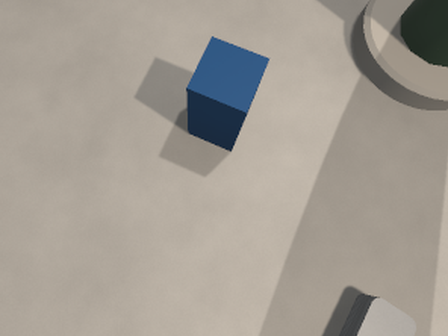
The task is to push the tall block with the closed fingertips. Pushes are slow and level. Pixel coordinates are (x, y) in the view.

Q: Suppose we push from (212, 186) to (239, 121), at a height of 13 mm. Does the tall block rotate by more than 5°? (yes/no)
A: yes

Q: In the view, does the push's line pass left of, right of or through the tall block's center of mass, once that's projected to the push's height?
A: Right of it

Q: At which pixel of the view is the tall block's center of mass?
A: (222, 101)

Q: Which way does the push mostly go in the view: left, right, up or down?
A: up
